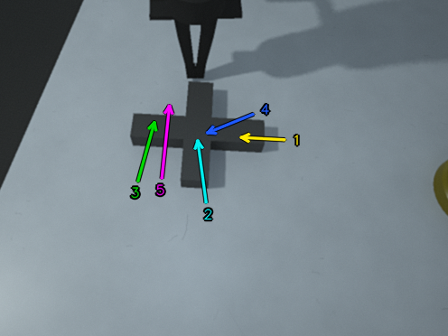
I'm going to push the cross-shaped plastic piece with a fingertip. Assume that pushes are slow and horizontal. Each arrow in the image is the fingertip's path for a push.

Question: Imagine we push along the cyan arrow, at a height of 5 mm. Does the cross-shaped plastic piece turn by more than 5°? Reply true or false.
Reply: false
